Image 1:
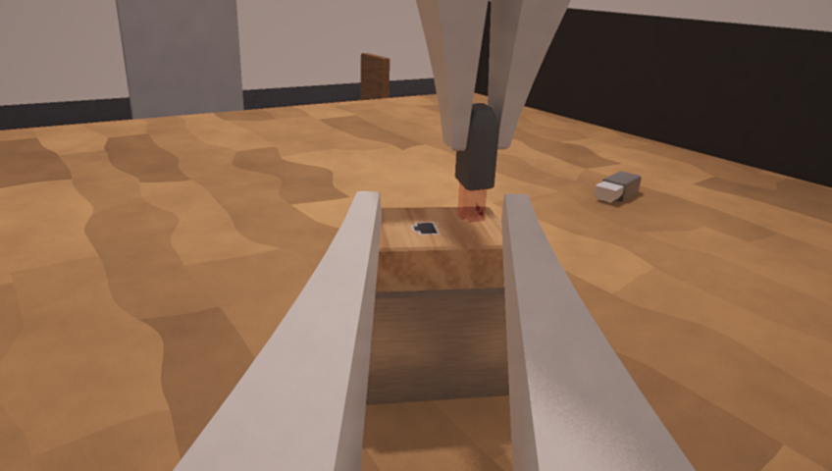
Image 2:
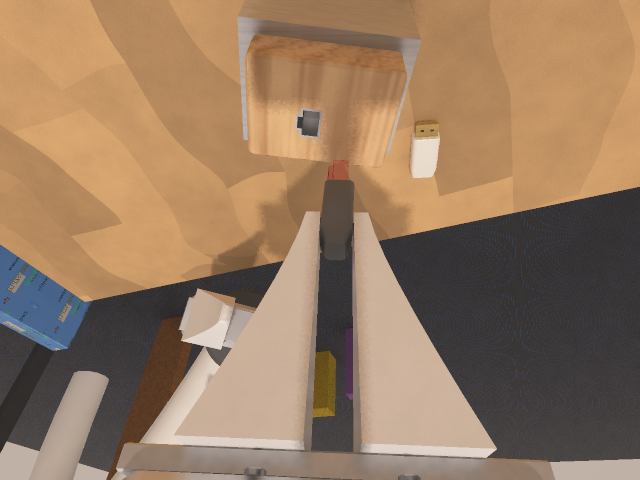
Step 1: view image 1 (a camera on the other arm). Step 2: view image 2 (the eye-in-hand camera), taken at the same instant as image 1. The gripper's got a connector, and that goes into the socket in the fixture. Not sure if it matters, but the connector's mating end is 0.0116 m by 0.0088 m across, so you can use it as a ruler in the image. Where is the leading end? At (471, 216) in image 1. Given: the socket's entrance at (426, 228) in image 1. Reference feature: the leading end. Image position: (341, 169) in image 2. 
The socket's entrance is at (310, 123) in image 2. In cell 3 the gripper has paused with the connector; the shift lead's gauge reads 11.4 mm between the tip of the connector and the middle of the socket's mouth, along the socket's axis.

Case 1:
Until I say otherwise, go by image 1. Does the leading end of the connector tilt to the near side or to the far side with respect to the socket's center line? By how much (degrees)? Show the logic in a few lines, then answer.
If it were straight, the connector would be seen about 69° from end-on
It's seen about 65° from end-on
Its rear end leans 69 - 65 = 4° to the near side, so its leading end points to the far side
Answer: 4° to the far side
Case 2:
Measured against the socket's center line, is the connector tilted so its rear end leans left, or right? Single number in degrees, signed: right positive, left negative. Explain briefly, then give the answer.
Leading end at (471, 216)
30 mm back along its center line: (476, 147)
If it were straight, that would be at (478, 146)
The difference has a component of 1.8 px left
At about 2.54 px/mm, that's 1.8 / 2.54 = 0.7 mm
Its rear end leans asin(0.7 / 30) = 1° that way, so its leading end points right
Answer: -1
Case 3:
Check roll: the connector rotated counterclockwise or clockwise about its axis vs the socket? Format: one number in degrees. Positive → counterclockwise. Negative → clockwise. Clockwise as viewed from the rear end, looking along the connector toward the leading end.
7
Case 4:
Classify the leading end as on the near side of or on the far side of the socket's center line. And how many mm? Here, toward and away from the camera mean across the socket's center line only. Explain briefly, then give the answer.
Image 1: leading end at (471, 216), socket at (426, 228)
Image 2: leading end at (341, 169), socket at (310, 123)
Let g be the gap along the axis, d the offset away from image 1's camera, and s the offset to the right in image 1
s ≈ 18.8 mm
In image 1 it looks 6.2 mm out along the axis: 0.92 g + 0.39 d - 0.02 s = 6.2
In image 2 it looks 18.1 mm out along the axis: 0.53 g - 0.83 d + 0.19 s = 18.1
Solving: g = 11.5 mm, d = -10.2 mm
Answer: 10.2 mm to the near side
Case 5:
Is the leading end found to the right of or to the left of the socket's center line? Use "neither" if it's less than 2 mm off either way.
Right
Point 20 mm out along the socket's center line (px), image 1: (429, 185)
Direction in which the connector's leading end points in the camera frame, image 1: [-0.02, 0.89, 0.46]
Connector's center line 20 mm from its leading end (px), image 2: (338, 201)
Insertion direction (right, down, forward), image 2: [0.04, -0.75, 0.66]
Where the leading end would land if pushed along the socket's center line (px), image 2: (341, 154)
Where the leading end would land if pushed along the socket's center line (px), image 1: (469, 240)
